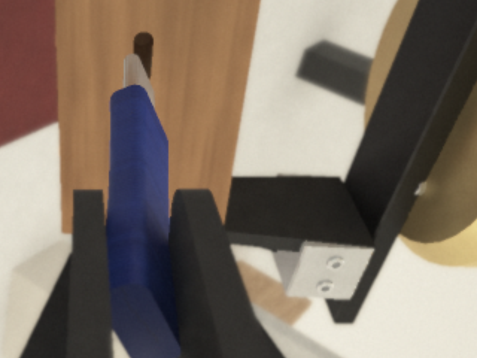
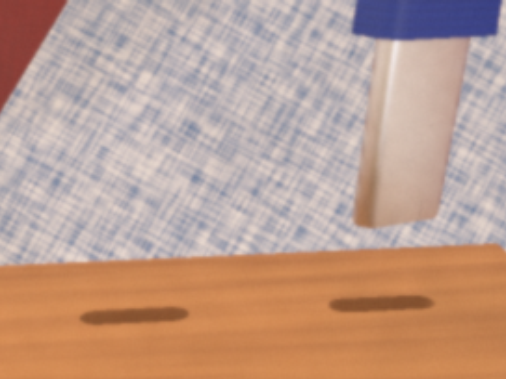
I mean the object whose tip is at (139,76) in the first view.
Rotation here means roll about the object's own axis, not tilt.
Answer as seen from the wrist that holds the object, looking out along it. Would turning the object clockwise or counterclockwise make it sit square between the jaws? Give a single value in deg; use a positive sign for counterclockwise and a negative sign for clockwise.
-25

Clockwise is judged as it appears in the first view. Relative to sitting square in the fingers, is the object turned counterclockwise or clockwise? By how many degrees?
Counterclockwise, 25°

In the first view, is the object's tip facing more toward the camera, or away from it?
Away
